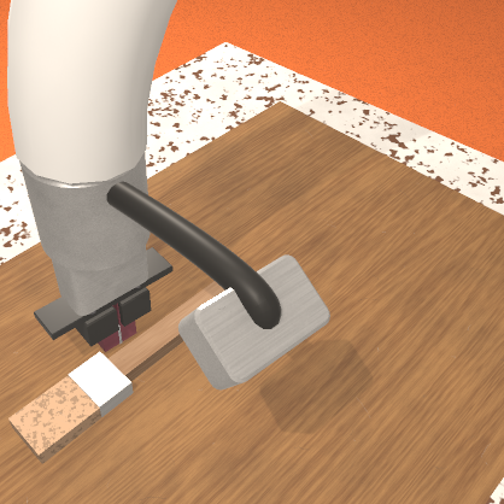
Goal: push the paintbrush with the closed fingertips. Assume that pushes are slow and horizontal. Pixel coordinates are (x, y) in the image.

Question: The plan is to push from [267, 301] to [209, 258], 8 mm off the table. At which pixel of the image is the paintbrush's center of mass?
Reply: [129, 362]

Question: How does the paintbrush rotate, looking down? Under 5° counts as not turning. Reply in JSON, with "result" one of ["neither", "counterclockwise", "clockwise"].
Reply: {"result": "counterclockwise"}
